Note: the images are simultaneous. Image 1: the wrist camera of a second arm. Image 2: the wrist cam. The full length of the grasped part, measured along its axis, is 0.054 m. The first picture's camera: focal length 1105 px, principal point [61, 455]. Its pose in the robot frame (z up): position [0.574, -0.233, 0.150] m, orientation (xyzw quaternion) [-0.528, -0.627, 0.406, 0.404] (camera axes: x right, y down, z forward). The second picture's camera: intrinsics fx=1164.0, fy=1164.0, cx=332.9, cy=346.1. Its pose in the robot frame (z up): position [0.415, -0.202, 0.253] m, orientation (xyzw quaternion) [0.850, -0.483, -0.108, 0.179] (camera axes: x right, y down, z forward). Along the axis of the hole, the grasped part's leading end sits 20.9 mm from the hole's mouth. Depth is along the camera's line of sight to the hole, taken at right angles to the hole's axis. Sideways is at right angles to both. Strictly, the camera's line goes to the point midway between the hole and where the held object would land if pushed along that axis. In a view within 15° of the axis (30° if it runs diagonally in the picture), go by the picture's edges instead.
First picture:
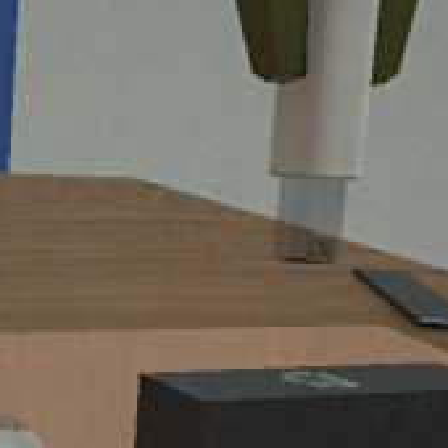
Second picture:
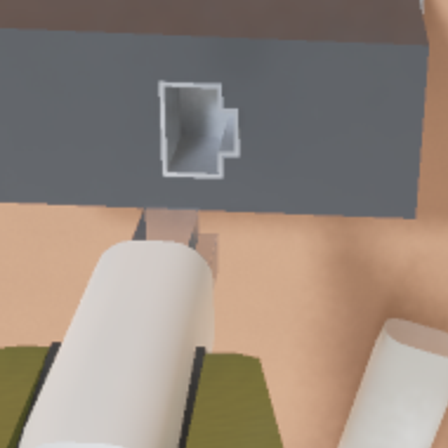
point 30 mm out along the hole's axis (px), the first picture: [336, 214]
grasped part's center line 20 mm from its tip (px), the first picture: [315, 149]
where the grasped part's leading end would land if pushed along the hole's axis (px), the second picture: [193, 186]
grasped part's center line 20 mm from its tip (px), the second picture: [149, 326]
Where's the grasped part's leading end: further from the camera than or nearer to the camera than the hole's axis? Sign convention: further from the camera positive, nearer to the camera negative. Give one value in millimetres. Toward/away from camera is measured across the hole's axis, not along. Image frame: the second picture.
7.6
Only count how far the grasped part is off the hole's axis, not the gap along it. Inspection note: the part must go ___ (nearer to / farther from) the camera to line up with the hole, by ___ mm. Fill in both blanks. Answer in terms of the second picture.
Nearer to, 7.6 mm
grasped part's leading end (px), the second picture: [173, 249]
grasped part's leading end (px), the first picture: [305, 260]
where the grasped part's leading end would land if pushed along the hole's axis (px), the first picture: [294, 370]
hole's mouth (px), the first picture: [319, 379]
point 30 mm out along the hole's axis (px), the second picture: [160, 218]
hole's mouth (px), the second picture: [191, 131]
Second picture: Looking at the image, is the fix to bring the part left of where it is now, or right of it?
The fix is to bring it left.
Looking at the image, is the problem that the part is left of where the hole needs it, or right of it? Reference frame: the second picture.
It's right of it.
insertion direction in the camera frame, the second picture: [0.01, -0.49, 0.87]
